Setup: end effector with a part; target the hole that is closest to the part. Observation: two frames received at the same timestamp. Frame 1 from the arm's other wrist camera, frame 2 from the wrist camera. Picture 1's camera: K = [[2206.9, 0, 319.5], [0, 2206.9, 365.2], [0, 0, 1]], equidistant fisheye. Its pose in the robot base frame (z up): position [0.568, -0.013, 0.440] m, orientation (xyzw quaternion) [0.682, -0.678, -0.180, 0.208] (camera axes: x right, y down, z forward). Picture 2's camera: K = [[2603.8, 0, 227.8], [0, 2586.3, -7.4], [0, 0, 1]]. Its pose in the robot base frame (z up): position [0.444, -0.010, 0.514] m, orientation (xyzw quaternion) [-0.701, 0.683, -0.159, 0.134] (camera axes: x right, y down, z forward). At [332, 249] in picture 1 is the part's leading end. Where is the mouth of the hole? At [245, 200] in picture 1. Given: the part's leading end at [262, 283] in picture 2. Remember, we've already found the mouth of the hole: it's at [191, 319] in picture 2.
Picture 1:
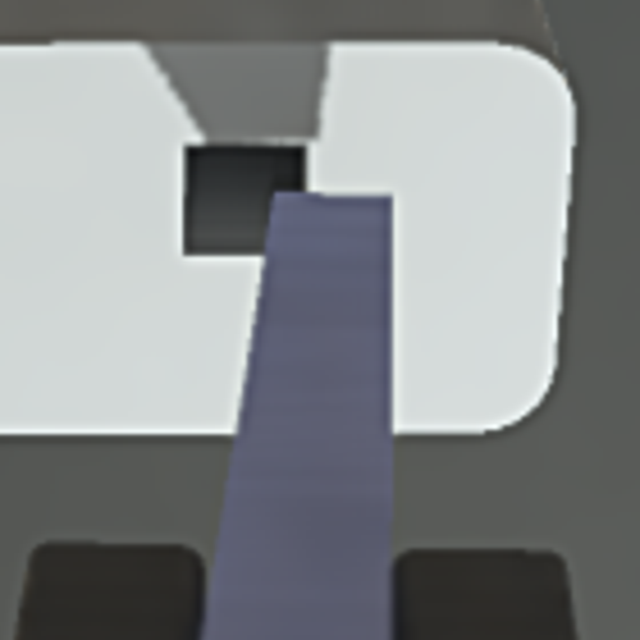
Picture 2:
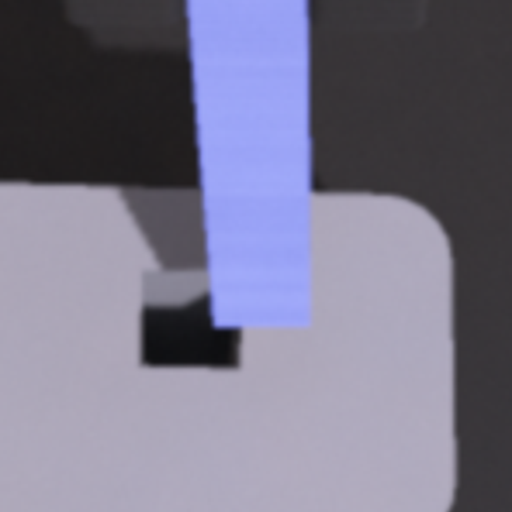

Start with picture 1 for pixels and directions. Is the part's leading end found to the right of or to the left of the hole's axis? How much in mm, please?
Right, 5.3 mm
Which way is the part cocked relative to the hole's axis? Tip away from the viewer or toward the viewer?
Away
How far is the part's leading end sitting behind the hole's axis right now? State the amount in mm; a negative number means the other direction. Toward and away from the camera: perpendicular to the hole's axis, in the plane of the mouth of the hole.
-0.4
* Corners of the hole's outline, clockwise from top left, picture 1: [182, 144], [309, 144], [307, 255], [183, 255]
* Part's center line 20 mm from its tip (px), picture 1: [322, 382]
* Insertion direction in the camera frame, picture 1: [-0.04, -0.53, 0.85]
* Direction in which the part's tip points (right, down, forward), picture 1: [0.03, -0.40, 0.92]
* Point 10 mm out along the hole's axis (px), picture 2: [194, 281]
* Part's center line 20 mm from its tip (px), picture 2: [257, 159]
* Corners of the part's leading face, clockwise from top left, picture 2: [216, 241], [309, 241], [309, 326], [214, 326]
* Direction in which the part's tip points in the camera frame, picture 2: [0.03, 0.53, 0.84]
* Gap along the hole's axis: 7.8 mm
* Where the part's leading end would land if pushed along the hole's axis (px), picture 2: [257, 312]
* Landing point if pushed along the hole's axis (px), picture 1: [327, 191]
